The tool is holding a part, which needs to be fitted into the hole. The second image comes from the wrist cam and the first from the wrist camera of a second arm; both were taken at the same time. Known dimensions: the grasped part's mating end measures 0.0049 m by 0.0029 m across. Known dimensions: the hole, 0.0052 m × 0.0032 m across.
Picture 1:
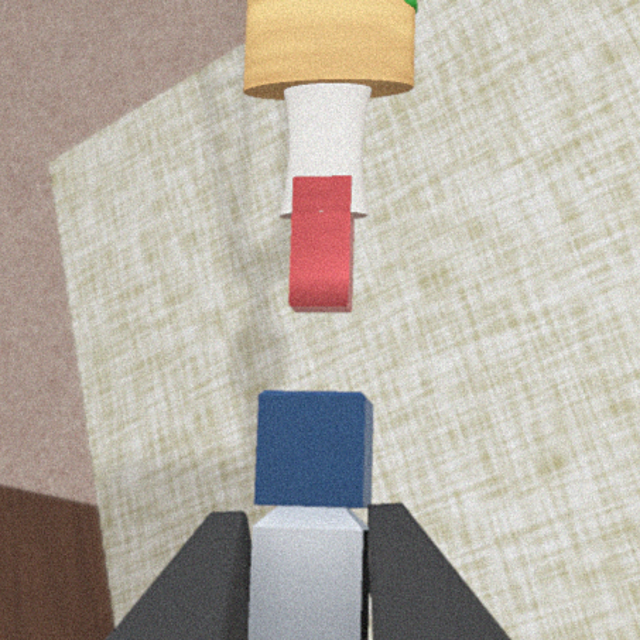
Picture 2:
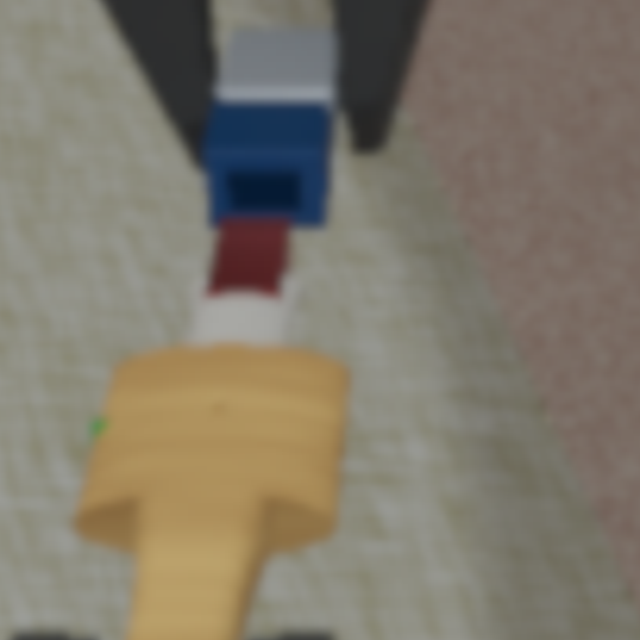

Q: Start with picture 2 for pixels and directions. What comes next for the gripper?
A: It's lined up and straight, so push it straight in.

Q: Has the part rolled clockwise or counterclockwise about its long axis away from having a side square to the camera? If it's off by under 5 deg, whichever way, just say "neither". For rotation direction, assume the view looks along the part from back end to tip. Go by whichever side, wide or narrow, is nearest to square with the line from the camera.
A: counterclockwise

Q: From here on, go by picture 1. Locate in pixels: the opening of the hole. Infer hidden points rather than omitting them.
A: (318, 394)

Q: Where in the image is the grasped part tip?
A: (320, 309)

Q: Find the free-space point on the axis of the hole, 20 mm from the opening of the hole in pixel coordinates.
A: (325, 158)

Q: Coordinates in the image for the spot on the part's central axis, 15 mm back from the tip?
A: (326, 135)

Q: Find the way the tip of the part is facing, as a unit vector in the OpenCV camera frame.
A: [-0.03, 0.99, -0.16]

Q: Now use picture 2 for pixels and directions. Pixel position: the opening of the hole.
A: (264, 191)

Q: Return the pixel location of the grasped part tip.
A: (256, 235)

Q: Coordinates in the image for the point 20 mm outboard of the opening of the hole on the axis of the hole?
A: (240, 327)

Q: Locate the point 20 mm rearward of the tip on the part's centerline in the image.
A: (230, 382)

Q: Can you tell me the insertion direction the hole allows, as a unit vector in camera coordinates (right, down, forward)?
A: [0.00, -0.49, 0.87]

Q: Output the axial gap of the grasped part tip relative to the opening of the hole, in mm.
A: 7 mm

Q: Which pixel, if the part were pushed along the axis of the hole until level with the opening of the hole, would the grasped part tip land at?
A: (264, 191)

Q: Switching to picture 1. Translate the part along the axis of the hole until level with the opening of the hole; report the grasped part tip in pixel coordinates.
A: (318, 394)
